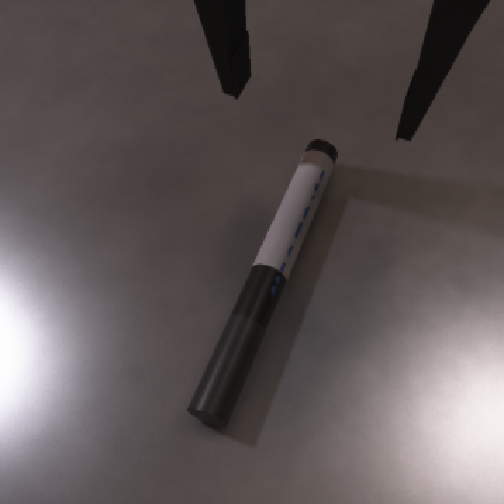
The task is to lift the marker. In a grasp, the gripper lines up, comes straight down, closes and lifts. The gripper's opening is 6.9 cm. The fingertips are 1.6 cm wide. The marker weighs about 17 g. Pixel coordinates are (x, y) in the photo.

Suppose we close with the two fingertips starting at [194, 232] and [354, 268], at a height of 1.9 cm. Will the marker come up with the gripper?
No.
